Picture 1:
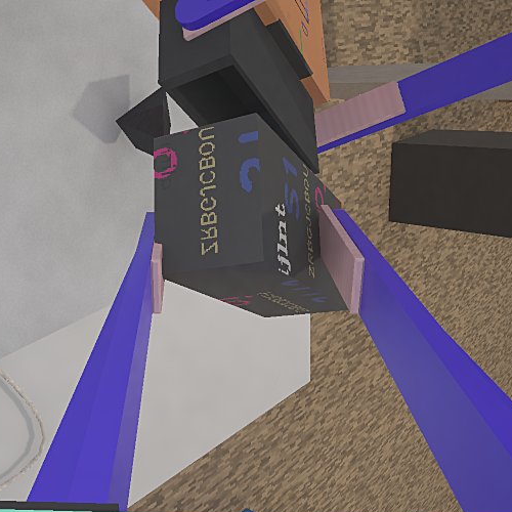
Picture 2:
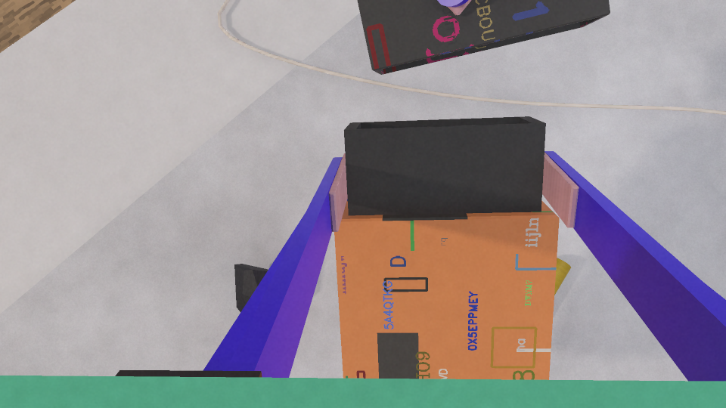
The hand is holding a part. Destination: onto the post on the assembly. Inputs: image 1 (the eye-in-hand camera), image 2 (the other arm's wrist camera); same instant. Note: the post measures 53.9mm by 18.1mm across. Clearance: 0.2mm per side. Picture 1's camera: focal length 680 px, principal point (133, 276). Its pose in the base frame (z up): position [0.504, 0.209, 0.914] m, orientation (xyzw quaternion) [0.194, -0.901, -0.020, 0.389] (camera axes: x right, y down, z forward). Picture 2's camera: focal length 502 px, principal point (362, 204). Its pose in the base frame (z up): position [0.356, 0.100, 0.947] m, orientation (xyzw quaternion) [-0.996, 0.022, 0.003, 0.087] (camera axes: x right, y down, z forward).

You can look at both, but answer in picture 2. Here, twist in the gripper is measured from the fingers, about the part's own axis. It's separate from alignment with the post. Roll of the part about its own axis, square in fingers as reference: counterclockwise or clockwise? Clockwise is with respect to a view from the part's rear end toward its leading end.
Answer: Counterclockwise

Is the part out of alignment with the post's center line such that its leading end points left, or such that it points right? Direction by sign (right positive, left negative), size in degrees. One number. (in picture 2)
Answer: +11

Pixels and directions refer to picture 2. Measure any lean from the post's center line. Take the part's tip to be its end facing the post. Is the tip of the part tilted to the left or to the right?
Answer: The tip is tilted to the right.

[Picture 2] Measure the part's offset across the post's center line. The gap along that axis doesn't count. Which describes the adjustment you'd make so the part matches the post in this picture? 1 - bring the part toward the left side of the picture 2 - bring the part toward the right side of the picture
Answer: 1

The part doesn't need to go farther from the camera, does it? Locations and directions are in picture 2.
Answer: Yes, it does.

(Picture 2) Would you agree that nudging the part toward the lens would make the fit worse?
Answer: Yes

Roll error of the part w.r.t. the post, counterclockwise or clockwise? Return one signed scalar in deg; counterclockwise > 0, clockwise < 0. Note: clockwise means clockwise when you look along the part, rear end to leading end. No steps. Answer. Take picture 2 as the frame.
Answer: -3

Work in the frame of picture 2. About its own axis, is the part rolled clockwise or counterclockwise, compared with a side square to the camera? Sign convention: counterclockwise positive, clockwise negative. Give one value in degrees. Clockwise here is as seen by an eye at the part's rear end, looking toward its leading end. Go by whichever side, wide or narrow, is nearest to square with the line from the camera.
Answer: +6

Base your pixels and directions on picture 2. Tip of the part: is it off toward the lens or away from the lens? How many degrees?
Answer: Toward the lens, 3°

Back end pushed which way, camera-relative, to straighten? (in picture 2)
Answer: Toward the camera.

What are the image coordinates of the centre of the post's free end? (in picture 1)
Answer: (246, 132)

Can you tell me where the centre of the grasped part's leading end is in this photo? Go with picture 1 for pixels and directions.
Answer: (258, 173)

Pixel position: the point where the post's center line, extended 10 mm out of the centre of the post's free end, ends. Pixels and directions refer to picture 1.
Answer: (247, 166)

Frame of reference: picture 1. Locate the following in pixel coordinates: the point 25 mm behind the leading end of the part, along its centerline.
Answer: (264, 285)

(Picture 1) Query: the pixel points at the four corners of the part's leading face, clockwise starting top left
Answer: (153, 137), (256, 111), (341, 201), (260, 215)

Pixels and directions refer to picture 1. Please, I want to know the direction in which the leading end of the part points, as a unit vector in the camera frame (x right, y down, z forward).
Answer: [0.00, -0.98, 0.22]

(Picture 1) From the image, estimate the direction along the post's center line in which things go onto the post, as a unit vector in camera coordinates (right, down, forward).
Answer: [0.03, -0.91, 0.40]

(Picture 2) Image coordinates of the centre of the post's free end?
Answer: (440, 122)

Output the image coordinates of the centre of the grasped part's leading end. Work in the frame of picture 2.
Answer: (482, 48)

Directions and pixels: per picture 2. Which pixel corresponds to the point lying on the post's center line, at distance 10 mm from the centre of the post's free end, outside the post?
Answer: (440, 87)

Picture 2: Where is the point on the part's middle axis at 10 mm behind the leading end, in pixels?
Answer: (475, 8)

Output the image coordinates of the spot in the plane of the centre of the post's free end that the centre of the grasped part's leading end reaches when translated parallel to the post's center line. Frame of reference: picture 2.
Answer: (480, 124)

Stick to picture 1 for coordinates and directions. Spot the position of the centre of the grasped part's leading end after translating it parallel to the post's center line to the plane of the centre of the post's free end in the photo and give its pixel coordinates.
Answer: (255, 100)
